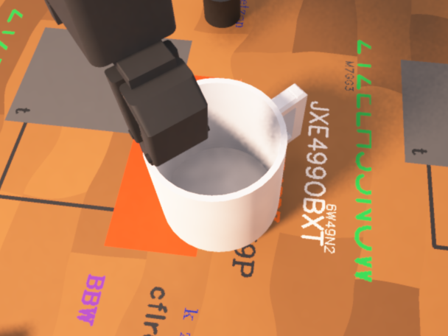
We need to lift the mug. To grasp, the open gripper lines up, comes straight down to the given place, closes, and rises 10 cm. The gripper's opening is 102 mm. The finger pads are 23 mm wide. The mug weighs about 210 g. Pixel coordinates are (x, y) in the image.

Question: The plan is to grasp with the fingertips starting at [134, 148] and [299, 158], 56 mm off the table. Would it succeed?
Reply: Yes
